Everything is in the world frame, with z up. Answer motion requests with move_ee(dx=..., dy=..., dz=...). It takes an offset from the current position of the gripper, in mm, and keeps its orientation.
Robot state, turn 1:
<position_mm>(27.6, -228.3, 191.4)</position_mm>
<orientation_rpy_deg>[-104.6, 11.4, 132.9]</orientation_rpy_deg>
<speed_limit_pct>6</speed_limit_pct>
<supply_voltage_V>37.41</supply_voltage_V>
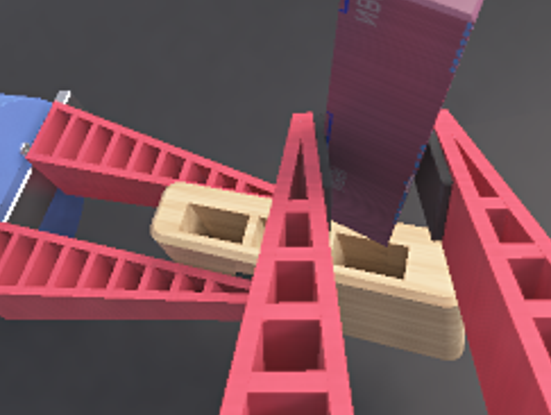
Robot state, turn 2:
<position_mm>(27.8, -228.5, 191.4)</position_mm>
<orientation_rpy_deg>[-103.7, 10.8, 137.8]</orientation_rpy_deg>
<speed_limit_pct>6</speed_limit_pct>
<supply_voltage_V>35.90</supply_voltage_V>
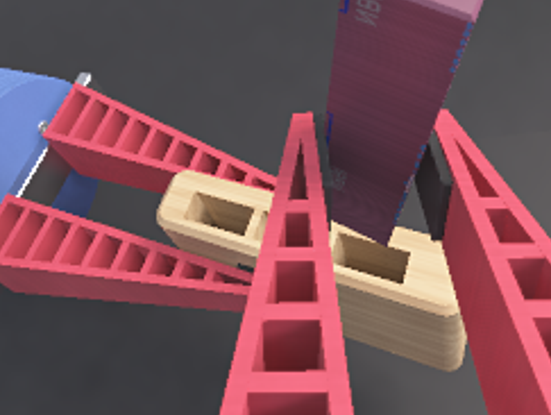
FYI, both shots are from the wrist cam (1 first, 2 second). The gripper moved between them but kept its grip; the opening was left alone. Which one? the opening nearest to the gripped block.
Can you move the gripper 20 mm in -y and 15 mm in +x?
move_ee(dx=15.0, dy=-20.0, dz=0.0)
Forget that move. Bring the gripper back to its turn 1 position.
move_ee(dx=-0.2, dy=0.2, dz=0.0)
